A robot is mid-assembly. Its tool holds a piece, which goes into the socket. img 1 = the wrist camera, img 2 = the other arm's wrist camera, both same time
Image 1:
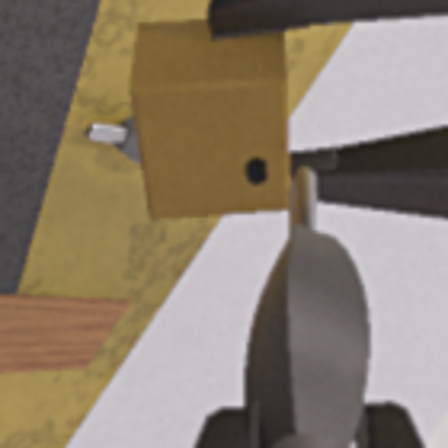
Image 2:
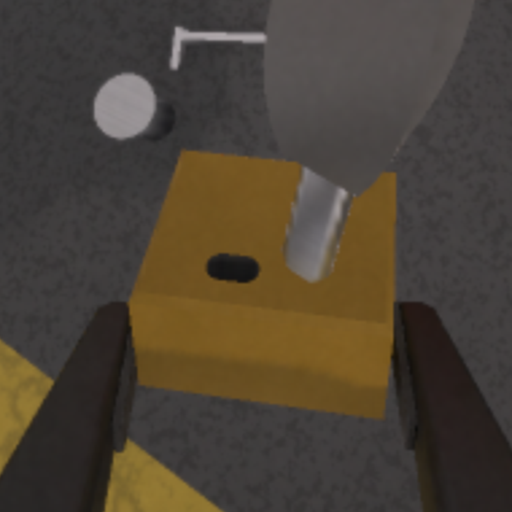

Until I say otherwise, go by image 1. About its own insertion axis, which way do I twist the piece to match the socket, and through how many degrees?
Counterclockwise, through 24 degrees.
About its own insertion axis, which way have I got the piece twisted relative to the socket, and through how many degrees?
Clockwise, through 24 degrees.
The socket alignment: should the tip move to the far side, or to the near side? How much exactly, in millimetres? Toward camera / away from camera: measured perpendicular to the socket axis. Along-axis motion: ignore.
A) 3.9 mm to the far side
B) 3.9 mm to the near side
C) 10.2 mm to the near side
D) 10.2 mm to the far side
D
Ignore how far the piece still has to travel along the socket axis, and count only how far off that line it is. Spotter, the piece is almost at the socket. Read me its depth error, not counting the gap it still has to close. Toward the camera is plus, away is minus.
+10.2 mm
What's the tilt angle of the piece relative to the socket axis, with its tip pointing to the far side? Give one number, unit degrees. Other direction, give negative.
9
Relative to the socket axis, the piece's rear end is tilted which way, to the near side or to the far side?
Near side
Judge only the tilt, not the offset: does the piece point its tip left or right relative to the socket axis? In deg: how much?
Right, 2°
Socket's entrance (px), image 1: x=256, y=171
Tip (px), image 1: x=301, y=177
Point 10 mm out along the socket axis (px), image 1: x=257, y=214
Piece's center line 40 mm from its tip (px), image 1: x=306, y=379
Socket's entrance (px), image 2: x=232, y=267
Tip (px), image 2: x=304, y=269
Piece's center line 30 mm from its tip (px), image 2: x=358, y=62
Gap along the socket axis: 11.6 mm
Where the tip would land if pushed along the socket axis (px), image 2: x=302, y=331
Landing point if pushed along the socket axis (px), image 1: x=297, y=128
